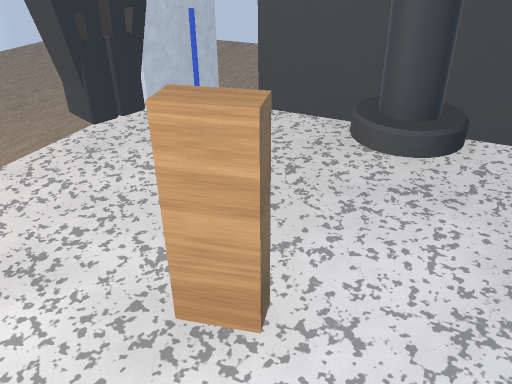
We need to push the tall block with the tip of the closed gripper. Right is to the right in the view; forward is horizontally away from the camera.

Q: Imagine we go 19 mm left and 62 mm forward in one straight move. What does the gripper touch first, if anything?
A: Nothing
